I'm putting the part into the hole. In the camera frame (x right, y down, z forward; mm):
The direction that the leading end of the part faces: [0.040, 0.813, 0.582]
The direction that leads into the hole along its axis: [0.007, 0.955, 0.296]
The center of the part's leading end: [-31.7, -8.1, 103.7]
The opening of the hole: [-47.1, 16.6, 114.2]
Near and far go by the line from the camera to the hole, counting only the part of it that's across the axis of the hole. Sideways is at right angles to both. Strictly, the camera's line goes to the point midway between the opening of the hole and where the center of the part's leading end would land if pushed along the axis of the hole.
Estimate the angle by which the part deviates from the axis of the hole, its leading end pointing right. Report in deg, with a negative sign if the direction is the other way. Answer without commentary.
8

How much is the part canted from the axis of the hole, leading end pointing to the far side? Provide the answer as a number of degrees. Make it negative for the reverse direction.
17

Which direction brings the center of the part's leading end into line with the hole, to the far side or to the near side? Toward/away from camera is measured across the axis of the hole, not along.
Far side

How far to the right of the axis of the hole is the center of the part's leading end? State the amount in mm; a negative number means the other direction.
14
